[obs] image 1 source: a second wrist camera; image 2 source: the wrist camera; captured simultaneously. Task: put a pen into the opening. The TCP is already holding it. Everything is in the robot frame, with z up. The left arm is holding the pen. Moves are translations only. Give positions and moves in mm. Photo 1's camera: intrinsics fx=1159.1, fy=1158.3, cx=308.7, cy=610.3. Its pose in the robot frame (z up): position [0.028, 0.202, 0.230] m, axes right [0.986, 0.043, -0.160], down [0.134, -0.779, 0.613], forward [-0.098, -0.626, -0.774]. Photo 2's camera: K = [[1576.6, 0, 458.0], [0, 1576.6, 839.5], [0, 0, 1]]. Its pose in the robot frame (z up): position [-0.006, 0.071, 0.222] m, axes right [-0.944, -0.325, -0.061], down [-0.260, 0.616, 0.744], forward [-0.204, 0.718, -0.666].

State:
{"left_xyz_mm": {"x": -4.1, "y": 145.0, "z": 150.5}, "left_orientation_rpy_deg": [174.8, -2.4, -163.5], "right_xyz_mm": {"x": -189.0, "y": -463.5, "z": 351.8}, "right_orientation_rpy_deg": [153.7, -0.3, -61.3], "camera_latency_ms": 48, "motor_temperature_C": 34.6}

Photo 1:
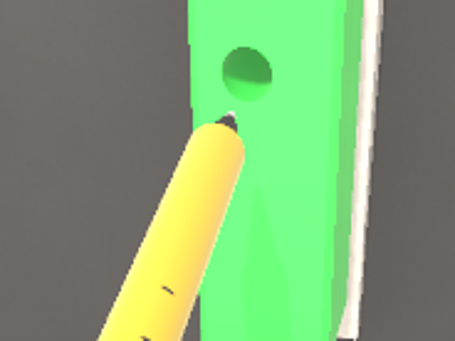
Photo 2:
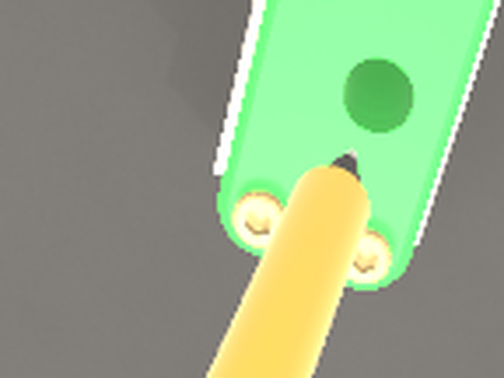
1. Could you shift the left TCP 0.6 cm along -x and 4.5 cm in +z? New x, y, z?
{"x": -10.1, "y": 145.0, "z": 195.5}

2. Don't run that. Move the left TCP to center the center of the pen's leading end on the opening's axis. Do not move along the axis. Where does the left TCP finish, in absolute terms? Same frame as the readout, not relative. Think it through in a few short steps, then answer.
Now at {"x": -4.1, "y": 145.0, "z": 150.5}
Move by {"x": -1.5, "y": -0.5, "z": 0.0}
x: -4.1 - 1.5 = -5.6
y: 145.0 - 0.5 = 144.5
z: 150.5 + 0.0 = 150.5
Answer: {"x": -5.6, "y": 144.5, "z": 150.5}
